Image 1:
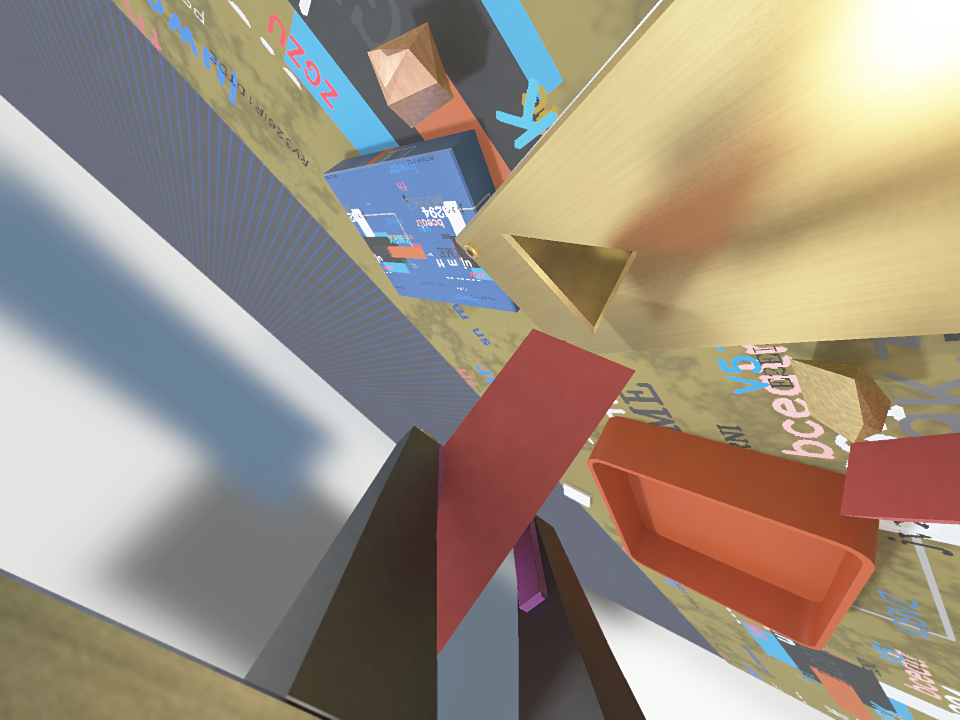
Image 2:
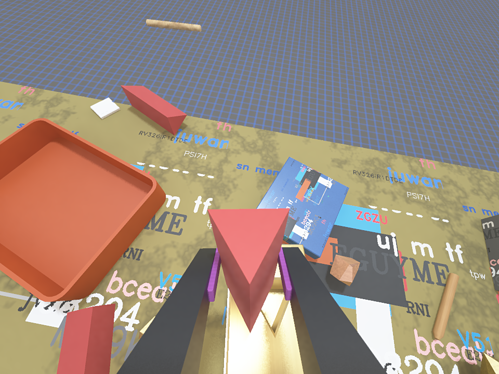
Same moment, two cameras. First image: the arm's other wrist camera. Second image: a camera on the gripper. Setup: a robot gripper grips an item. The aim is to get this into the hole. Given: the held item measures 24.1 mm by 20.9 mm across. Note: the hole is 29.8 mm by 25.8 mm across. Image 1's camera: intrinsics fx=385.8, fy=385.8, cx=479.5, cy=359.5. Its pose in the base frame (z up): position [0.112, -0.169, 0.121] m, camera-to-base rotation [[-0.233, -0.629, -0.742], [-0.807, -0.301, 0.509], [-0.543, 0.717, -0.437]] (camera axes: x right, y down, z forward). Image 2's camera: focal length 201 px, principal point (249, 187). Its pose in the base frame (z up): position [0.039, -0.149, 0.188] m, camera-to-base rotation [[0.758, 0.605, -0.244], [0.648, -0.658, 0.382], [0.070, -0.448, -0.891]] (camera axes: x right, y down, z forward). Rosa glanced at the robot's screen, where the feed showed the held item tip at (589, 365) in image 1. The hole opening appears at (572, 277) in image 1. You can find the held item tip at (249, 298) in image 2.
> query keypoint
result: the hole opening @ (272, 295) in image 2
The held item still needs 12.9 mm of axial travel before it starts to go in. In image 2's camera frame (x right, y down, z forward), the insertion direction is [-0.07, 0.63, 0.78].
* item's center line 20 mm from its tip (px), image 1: (531, 446)
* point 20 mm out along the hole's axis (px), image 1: (514, 346)
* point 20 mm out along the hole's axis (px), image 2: (278, 286)
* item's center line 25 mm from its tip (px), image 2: (249, 280)
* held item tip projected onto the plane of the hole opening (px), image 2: (248, 303)
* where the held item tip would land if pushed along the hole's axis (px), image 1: (624, 319)
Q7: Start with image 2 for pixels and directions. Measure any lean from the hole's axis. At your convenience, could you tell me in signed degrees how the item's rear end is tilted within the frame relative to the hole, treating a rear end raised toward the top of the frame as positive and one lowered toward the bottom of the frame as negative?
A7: +5°
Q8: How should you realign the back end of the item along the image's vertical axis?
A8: Tilt it down
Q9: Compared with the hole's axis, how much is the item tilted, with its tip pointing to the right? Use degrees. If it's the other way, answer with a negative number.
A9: 4
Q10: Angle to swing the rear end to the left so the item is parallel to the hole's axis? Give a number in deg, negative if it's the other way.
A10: -4
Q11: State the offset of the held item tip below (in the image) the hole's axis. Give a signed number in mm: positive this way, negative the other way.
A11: 4.1
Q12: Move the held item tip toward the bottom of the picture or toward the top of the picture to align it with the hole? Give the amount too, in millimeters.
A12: 4.1 mm up
